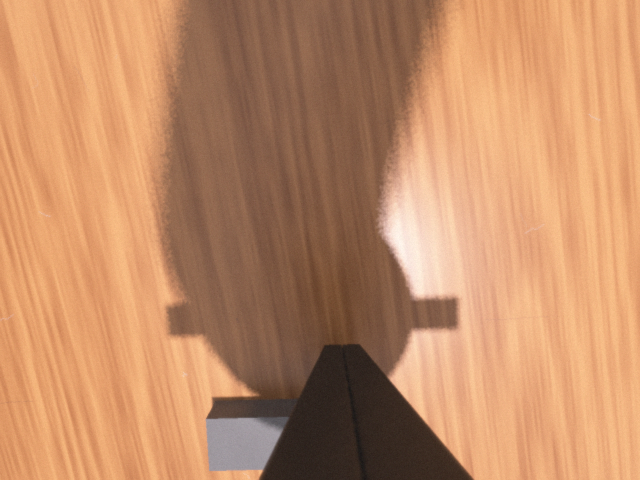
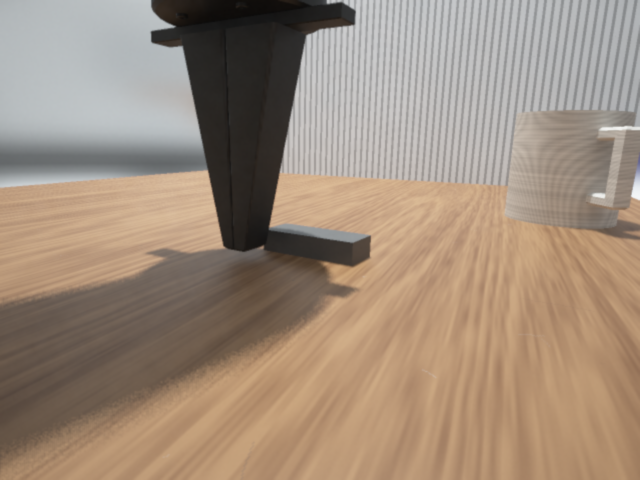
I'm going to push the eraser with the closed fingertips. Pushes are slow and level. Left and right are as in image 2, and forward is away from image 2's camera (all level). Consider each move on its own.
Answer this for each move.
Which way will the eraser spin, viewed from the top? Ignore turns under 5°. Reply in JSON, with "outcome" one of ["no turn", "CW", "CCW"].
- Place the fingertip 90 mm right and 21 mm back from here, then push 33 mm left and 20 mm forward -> {"outcome": "no turn"}
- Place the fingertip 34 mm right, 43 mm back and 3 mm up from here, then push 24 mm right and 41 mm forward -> {"outcome": "CCW"}
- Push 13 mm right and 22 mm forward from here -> {"outcome": "CW"}
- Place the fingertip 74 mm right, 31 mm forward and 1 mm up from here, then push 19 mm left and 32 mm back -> {"outcome": "CW"}
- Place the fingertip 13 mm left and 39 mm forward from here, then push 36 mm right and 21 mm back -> {"outcome": "no turn"}
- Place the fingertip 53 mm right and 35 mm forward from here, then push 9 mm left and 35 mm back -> {"outcome": "CW"}
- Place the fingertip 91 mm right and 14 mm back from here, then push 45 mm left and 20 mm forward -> {"outcome": "no turn"}
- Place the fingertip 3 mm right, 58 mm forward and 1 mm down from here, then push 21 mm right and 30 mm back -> {"outcome": "no turn"}
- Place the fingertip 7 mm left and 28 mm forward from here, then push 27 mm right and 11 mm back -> {"outcome": "no turn"}
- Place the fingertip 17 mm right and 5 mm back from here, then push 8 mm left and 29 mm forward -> {"outcome": "CW"}
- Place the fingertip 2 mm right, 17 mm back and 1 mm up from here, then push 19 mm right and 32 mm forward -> {"outcome": "CW"}
